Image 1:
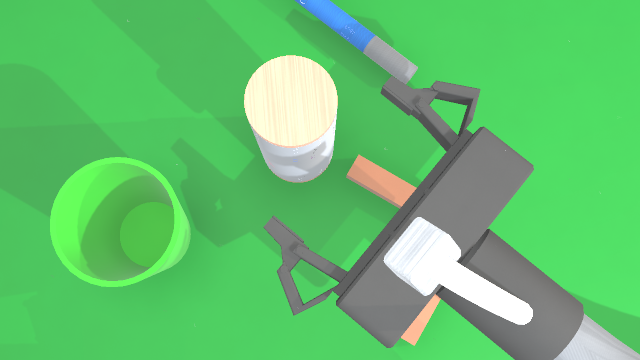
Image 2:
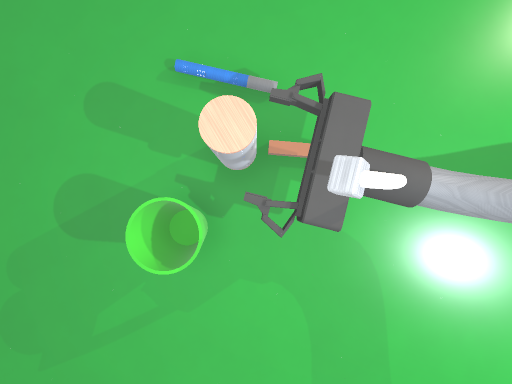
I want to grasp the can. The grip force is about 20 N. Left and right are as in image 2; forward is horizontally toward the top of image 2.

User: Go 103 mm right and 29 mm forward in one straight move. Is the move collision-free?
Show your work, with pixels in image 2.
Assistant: Path of the gripper's tip: (257, 144) to (348, 119)
Height above the table: 73 mm to 73 mm
Nothing is in the way.
Answer: Yes.
